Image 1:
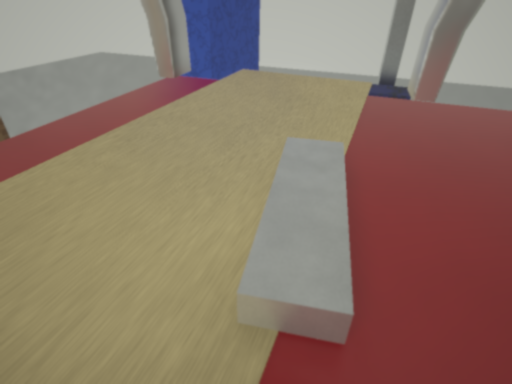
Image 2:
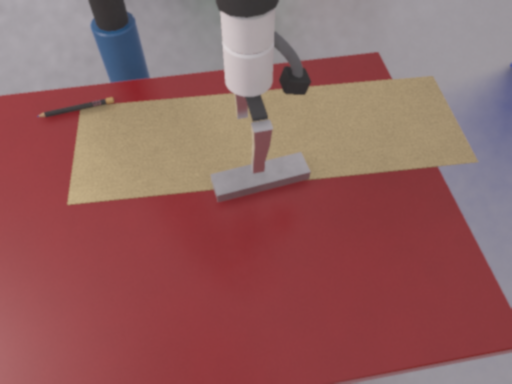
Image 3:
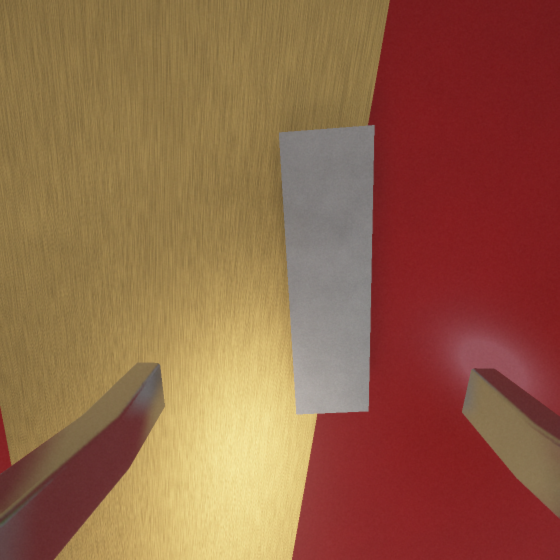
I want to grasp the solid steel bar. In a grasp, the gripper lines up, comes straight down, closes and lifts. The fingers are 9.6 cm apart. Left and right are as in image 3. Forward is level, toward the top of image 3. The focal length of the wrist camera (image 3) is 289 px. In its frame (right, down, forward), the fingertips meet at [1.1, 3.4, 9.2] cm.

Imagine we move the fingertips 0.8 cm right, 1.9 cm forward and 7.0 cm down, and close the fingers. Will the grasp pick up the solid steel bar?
Yes.

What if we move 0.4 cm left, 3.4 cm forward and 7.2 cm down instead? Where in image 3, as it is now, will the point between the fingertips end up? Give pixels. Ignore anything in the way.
[295, 245]

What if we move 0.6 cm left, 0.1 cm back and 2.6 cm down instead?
[291, 349]

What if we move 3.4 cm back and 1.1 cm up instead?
[313, 503]

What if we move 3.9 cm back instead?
[310, 483]

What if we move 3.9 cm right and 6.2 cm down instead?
[376, 313]

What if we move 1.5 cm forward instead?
[315, 345]

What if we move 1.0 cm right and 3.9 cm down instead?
[327, 332]

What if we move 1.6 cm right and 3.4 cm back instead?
[356, 472]
